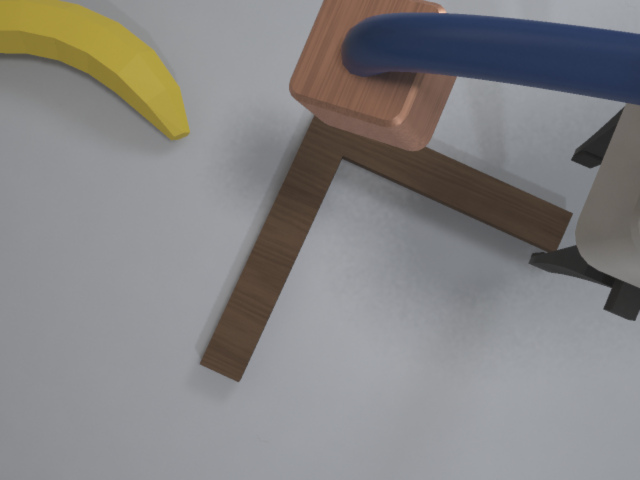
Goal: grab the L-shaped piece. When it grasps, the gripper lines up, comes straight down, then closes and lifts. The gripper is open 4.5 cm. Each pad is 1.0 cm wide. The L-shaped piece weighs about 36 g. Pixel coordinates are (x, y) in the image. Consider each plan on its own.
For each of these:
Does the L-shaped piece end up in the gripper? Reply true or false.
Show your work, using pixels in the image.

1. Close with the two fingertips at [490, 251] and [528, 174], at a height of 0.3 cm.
Way in: clear.
The fingers overlap it by 0.7 cm from their tips.
Width at the pads: 2.1 cm
Once gripped, the pads press on it head-on.
Weight: about 36 g
Center of mass: [359, 215], 8.0 cm horizontally from the middle of where it's gripped
The pads can hold that.
Answer: true

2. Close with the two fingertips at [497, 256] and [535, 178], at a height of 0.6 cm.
Way in: clear.
The fingers overlap it by 0.4 cm from their tips.
Width at the pads: 2.1 cm
Once gripped, the pads press on it head-on.
Weight: about 36 g
Center of mass: [359, 215], 8.2 cm horizontally from the middle of where it's gripped
The pads can hold that.
Answer: true
